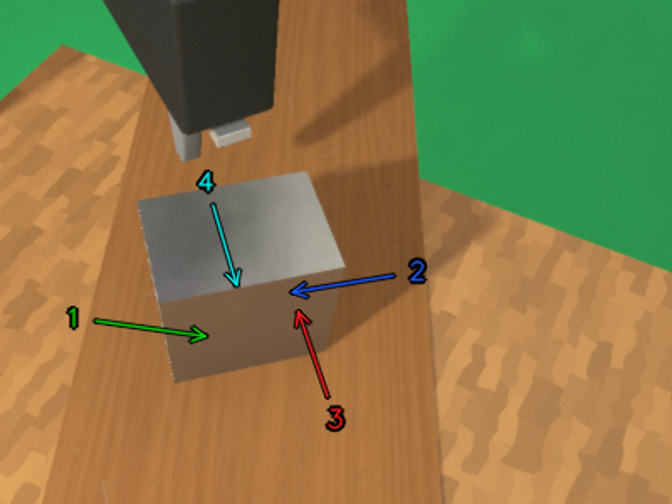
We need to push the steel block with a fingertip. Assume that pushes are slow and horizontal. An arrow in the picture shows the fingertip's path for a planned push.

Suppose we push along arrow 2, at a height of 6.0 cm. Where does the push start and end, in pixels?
From (393, 275) to (292, 292)

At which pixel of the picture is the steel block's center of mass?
(237, 281)

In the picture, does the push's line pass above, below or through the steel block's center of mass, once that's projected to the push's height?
Below it

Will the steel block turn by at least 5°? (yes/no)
yes
